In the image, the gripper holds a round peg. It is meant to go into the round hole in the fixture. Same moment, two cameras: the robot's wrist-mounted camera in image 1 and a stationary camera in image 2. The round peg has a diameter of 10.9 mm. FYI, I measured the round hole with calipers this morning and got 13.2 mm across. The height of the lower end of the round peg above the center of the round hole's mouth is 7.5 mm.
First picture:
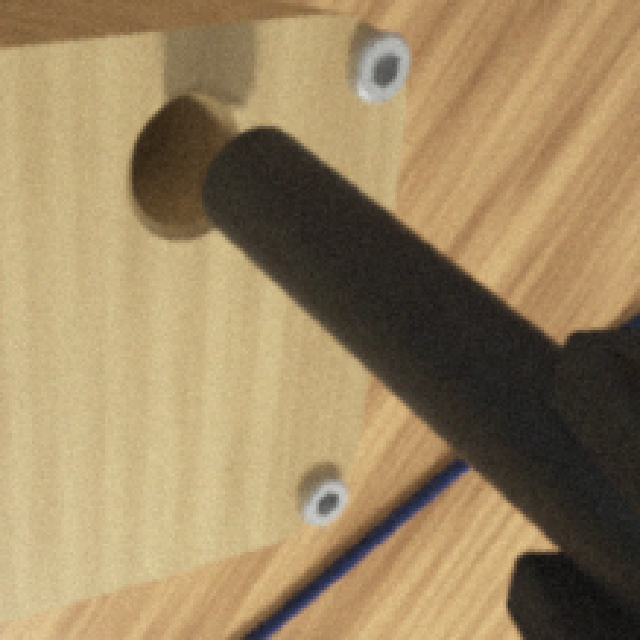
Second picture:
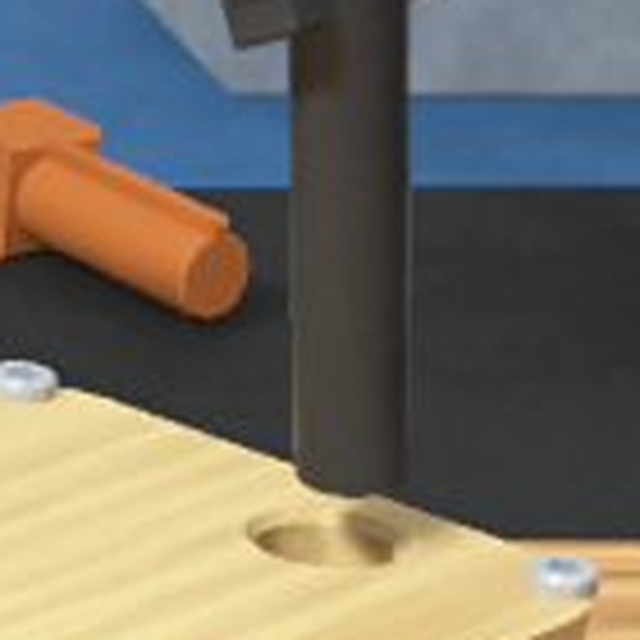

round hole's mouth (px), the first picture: (192, 165)
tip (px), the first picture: (249, 180)
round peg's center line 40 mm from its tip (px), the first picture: (530, 419)
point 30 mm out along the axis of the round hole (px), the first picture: (381, 253)
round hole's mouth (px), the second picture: (327, 537)
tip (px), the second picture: (353, 468)
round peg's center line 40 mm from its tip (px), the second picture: (348, 81)
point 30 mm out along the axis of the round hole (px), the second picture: (361, 233)
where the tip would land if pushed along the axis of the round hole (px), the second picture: (344, 543)
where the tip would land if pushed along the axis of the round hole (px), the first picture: (209, 161)
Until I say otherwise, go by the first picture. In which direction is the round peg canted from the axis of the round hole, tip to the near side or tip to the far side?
near side
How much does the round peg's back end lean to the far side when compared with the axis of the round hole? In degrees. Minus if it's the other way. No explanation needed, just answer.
+6
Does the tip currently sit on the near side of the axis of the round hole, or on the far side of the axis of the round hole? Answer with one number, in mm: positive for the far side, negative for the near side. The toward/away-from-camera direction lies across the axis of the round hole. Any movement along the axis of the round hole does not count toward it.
+2
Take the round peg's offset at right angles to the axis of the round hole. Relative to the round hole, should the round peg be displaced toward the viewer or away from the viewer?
Toward the viewer
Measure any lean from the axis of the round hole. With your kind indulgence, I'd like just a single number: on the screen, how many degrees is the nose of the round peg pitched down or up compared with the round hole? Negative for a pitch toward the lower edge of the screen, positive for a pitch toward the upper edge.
+10°
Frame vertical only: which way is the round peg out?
Toward the top
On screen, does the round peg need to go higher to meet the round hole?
No
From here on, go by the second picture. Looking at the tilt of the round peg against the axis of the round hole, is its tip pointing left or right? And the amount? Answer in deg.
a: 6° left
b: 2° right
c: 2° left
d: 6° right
d
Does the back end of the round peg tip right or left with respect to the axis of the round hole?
left
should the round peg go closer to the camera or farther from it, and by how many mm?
farther from the camera, 1 mm
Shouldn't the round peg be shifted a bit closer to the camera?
No
